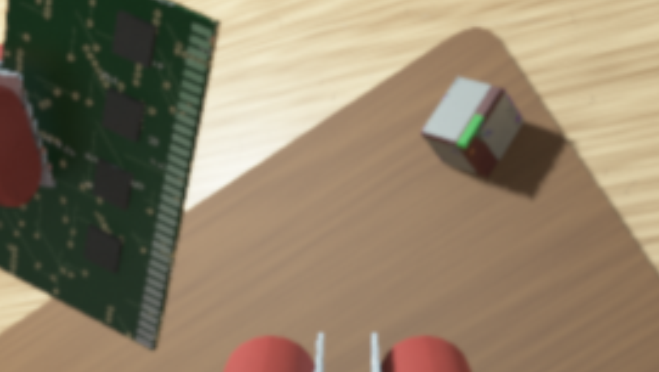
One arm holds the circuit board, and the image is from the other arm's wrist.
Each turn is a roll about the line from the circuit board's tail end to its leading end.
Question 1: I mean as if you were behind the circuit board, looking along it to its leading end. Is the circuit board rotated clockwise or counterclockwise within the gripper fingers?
Counterclockwise
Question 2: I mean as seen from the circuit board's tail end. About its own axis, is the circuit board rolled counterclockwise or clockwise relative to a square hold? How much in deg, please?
7° counterclockwise
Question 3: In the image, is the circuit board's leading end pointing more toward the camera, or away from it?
Toward
